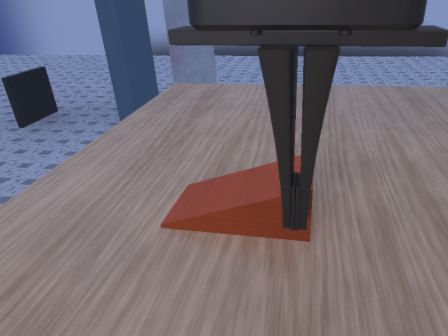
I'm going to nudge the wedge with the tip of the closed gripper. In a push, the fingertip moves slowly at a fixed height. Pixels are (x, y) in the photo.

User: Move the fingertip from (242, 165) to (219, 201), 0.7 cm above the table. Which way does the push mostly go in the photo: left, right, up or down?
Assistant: down

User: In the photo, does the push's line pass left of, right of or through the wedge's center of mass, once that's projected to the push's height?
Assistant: Left of it

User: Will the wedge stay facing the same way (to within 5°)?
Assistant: No
